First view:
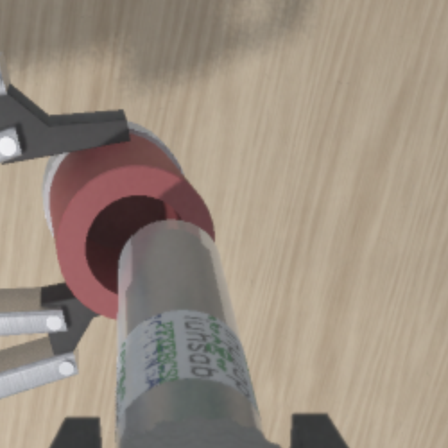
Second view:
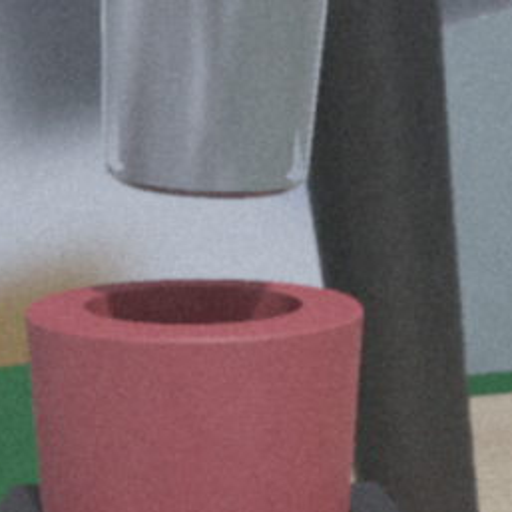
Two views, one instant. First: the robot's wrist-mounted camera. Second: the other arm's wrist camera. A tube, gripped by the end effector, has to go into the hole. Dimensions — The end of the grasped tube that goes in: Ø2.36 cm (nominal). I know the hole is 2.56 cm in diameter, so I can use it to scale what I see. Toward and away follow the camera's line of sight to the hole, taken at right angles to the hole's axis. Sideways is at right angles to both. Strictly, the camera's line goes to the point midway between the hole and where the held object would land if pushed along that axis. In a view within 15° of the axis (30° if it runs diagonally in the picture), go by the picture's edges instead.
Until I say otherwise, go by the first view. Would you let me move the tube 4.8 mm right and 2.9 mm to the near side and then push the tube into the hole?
No. That move goes the wrong way. Swing the tube's rear end 8.8° right, pivoting on its leading end. Move the tube 4.8 mm left and 2.9 mm to the near side. Then push it straight in.
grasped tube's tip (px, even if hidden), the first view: (170, 267)
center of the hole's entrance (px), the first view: (137, 248)
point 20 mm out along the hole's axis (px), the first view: (150, 276)
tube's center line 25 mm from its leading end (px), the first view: (175, 318)
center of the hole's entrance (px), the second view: (193, 302)
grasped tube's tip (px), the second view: (204, 179)
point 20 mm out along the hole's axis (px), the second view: (191, 115)
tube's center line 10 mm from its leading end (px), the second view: (209, 84)
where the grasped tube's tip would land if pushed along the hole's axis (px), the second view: (204, 294)
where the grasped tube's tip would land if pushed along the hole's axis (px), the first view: (160, 249)
